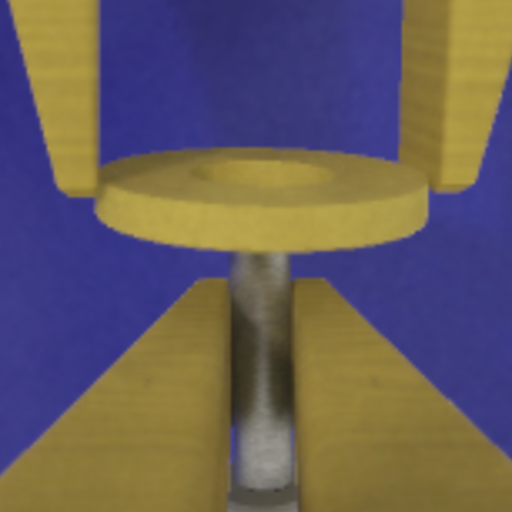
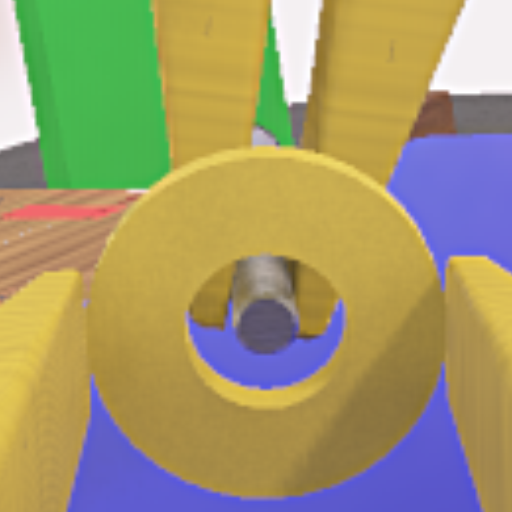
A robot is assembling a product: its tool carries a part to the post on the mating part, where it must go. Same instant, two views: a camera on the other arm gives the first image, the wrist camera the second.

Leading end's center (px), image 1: (261, 212)
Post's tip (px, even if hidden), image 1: (259, 219)
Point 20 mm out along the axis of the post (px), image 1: (255, 55)
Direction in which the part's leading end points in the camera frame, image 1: [-0.02, 0.99, 0.11]
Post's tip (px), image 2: (266, 325)
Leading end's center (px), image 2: (266, 315)
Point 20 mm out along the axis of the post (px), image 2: (278, 398)
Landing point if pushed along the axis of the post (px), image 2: (265, 311)
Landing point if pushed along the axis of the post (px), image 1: (261, 222)
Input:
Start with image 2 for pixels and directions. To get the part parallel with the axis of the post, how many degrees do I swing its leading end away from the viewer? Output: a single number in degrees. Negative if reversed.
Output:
1
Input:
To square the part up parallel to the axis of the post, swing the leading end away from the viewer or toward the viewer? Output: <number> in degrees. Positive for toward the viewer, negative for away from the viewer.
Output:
-1
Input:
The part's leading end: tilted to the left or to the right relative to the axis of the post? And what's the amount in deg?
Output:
3° right
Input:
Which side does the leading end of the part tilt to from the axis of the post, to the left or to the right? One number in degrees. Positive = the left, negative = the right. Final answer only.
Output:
-3
